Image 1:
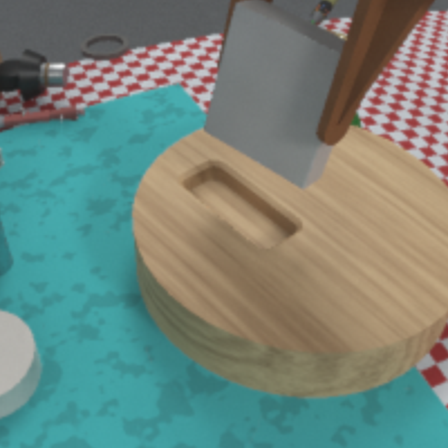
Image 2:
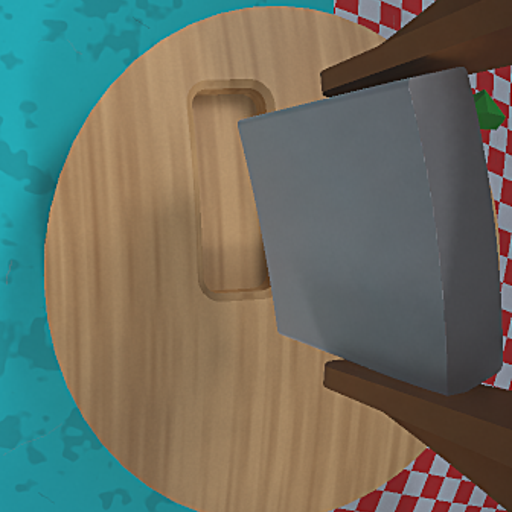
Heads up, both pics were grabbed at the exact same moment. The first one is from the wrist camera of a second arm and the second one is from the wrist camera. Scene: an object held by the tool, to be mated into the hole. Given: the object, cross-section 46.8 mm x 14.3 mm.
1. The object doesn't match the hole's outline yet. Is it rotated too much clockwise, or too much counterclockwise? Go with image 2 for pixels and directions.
It's rotated too much counterclockwise.
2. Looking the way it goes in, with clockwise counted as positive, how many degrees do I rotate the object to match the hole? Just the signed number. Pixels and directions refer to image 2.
+11.8
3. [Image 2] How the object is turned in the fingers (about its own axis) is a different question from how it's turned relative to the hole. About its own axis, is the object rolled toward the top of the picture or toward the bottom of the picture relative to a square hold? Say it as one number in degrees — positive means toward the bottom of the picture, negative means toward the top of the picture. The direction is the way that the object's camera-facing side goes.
14.2
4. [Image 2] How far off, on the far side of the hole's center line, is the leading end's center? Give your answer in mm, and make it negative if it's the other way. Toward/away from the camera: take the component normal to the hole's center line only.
0
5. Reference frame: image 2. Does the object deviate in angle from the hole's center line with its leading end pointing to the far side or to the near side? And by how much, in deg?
Near side, 10.4 degrees
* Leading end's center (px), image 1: [261, 152]
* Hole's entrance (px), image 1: [238, 201]
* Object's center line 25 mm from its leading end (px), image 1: [279, 96]
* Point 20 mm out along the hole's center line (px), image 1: [241, 163]
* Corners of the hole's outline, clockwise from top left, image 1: [178, 179], [215, 160], [302, 225], [264, 248]
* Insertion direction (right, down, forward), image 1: [-0.07, 0.59, 0.80]
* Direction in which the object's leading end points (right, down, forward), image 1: [-0.24, 0.64, 0.73]
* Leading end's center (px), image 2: [287, 222]
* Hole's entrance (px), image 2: [239, 188]
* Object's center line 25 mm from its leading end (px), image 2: [357, 226]
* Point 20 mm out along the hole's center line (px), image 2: [264, 183]
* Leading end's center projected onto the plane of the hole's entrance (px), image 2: [244, 223]
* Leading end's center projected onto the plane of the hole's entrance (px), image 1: [255, 211]
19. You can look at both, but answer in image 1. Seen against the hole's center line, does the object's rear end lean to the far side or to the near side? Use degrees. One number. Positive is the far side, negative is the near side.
5.6
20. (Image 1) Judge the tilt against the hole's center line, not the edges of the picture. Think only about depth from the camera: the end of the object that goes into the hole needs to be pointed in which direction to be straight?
Away from the camera
